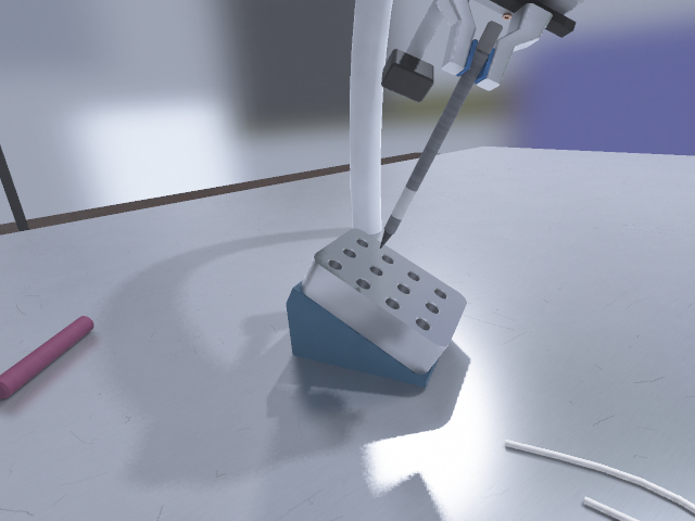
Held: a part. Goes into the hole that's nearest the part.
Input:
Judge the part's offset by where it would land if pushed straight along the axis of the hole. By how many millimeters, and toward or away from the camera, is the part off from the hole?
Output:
4 mm away from the camera.
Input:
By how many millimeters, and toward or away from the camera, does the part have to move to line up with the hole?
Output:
4 mm toward the camera.
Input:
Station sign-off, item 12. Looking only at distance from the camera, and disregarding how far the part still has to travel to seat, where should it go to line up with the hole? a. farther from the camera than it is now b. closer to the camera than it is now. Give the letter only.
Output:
b
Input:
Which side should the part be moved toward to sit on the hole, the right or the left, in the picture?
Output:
right
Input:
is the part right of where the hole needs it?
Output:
no
